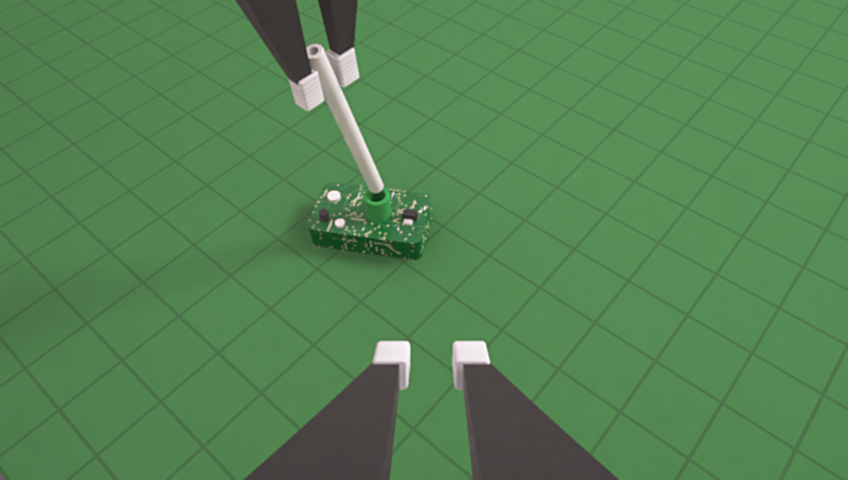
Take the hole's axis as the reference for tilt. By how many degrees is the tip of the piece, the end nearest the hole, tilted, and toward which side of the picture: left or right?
10° to the right
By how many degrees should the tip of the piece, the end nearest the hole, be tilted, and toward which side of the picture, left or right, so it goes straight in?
10° to the left
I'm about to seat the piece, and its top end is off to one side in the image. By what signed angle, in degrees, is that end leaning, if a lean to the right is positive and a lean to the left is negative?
-10°
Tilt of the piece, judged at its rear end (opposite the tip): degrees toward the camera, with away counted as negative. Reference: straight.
10°
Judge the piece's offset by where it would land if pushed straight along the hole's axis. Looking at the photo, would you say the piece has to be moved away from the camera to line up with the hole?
No
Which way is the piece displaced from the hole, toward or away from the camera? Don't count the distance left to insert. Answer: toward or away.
away
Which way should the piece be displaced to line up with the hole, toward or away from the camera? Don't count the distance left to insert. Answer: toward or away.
toward
